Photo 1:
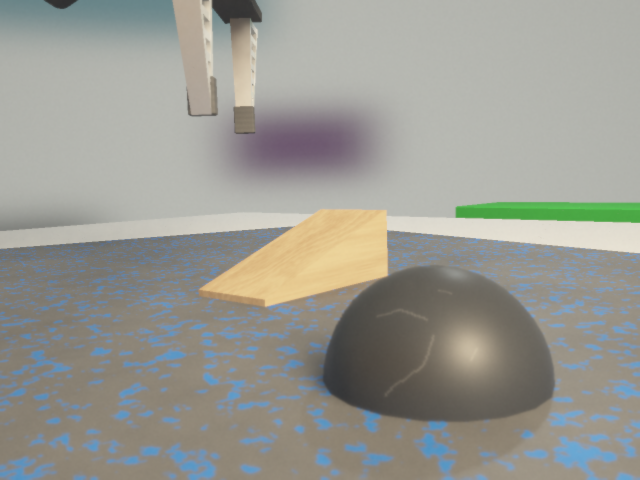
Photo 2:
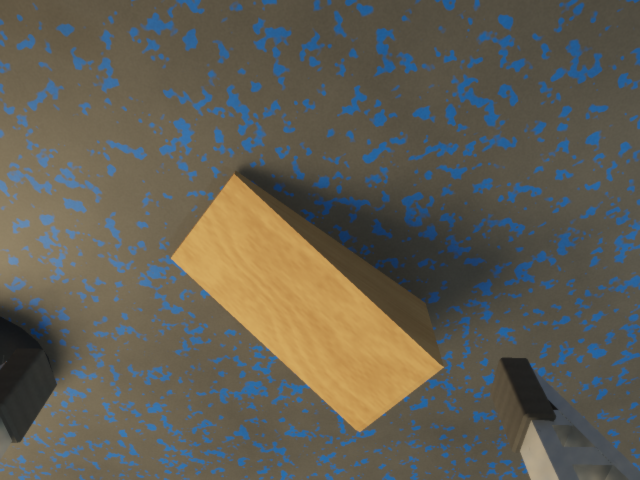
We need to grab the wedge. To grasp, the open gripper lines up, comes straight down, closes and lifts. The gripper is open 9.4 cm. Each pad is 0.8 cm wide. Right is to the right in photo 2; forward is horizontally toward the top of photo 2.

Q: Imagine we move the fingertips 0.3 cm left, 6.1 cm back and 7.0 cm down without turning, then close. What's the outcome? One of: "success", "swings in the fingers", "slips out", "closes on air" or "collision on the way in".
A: slips out

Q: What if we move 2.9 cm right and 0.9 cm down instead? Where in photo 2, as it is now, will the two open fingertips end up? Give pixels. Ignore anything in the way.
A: (198, 337) and (608, 345)

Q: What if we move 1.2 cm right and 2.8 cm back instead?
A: (134, 449) and (522, 457)
